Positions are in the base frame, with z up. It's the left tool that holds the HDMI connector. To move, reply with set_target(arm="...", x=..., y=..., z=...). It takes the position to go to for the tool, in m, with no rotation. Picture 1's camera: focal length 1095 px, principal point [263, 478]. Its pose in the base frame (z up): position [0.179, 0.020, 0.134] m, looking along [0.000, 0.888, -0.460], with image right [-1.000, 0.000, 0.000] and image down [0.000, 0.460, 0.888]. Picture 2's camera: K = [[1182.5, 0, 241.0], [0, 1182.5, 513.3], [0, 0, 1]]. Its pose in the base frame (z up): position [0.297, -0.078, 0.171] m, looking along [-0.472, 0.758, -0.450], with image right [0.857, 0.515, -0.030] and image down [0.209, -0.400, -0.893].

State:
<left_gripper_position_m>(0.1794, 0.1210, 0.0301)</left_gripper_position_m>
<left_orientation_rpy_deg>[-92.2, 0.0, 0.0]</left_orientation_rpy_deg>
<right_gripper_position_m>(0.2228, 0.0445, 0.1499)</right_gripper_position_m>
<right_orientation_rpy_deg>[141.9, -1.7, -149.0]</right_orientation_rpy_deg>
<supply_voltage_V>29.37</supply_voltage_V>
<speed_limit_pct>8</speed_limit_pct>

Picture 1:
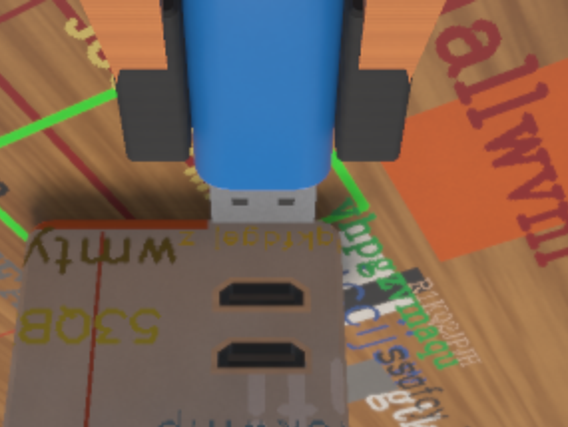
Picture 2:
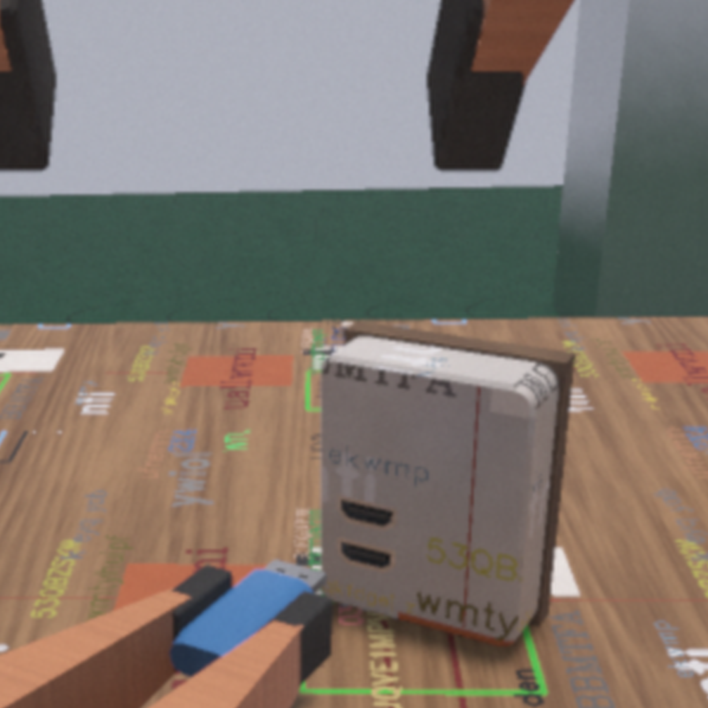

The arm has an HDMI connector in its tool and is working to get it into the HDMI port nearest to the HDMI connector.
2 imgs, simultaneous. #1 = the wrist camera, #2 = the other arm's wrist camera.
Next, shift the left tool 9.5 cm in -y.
set_target(arm="left", x=0.1794, y=0.0260, z=0.0301)
